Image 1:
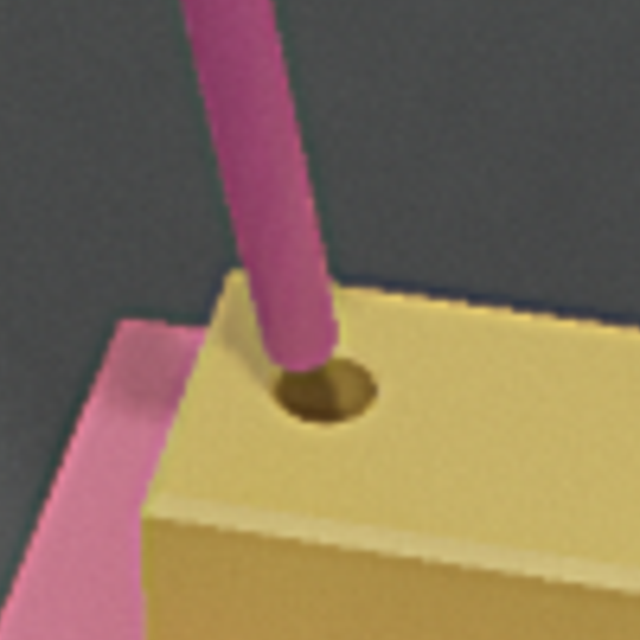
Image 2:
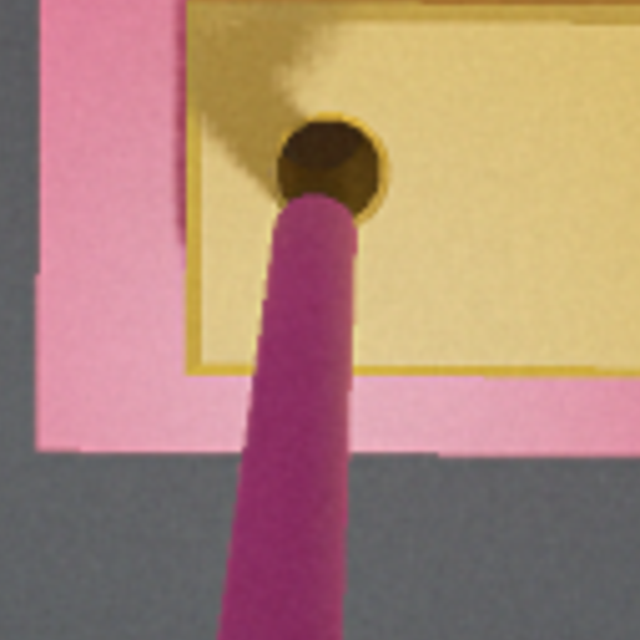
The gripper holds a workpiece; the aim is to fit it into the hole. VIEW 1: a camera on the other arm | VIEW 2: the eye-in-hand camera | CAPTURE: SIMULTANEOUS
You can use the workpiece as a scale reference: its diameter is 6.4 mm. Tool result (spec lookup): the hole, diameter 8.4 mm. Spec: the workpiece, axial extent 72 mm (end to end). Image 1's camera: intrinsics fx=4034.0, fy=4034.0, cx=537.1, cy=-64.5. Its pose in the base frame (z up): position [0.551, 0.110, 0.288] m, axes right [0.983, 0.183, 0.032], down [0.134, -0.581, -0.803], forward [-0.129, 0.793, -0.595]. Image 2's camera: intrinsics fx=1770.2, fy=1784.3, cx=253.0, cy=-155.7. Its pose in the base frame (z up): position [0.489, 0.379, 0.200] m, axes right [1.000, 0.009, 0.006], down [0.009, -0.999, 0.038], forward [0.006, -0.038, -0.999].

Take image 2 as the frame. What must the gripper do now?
Tilt the workpiece's tail end 5 degrees to the right and 13 degrees toward the top of the picture, pivoting on its tip. Shift the workpiece 1.4 mm to the right and 2.9 mm toward the top of the picture. Then push it straight in.
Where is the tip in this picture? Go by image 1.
x=300, y=338
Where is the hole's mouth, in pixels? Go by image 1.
x=326, y=383
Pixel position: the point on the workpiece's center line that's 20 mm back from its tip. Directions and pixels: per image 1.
x=266, y=185
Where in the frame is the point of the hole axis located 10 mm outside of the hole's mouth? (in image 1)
x=326, y=292
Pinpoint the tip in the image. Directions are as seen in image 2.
x=314, y=234
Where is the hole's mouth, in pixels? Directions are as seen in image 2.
x=329, y=173
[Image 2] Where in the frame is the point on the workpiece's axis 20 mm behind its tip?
x=302, y=381
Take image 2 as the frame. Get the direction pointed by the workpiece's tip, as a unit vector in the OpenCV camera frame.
[0.07, -0.26, 0.96]
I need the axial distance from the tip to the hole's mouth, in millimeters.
7.4 mm
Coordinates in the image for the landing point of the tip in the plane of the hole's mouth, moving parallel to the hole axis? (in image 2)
x=311, y=210
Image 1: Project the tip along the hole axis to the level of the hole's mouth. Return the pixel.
x=301, y=405
